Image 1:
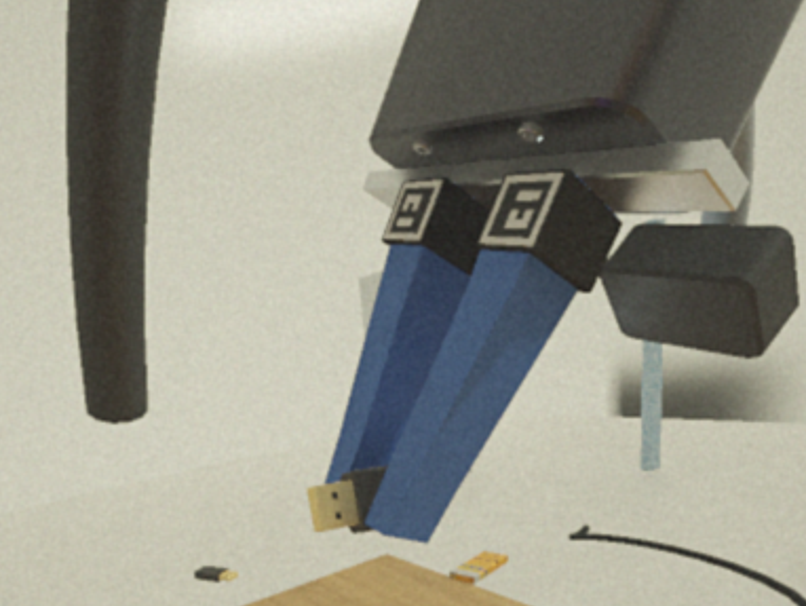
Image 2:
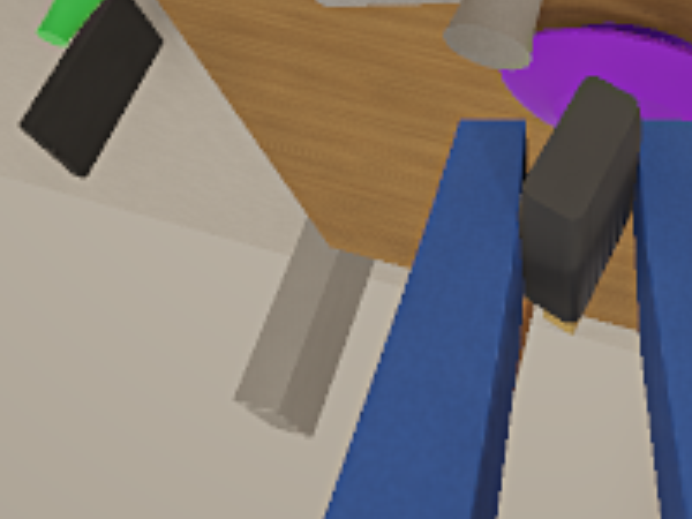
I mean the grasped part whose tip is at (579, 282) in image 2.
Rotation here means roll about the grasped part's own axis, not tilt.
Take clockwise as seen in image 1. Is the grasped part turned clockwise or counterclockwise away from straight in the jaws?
counterclockwise
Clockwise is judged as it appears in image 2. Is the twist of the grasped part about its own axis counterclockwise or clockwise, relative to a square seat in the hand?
clockwise
